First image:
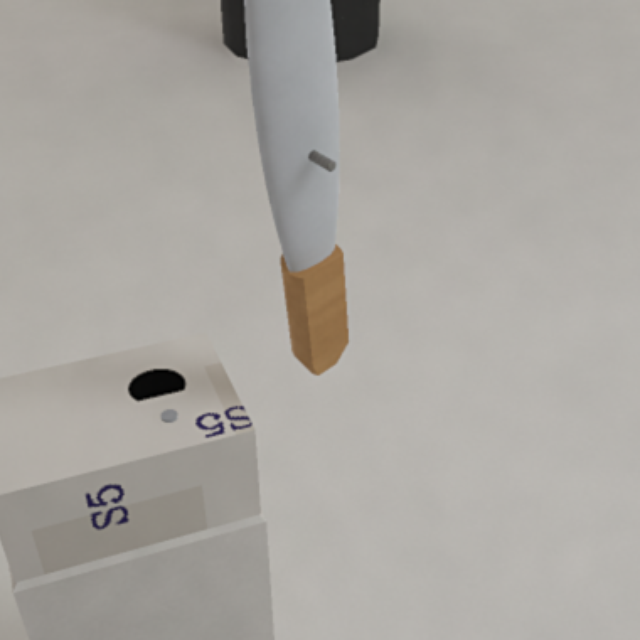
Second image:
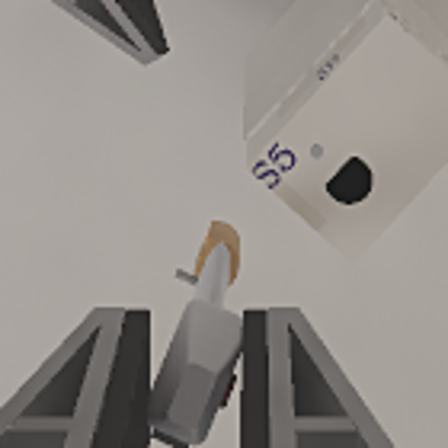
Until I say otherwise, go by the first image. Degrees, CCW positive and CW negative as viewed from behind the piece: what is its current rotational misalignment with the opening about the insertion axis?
19°
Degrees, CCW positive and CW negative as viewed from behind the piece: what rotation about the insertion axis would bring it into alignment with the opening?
-19°
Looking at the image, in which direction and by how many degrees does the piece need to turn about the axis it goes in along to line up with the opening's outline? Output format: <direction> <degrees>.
clockwise 19
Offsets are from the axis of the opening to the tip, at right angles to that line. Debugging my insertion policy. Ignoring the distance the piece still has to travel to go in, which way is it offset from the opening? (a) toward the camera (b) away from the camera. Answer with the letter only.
a
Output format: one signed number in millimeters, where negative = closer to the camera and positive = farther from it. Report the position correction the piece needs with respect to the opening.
4.3
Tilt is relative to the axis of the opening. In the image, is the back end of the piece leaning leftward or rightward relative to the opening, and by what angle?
Leftward, 4°
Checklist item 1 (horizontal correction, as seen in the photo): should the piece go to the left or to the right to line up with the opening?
Left
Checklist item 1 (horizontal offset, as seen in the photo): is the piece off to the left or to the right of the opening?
Right
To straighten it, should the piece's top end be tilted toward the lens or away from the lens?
Away from the lens, 7 degrees.
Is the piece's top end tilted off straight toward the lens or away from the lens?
Toward the lens, 7 degrees.
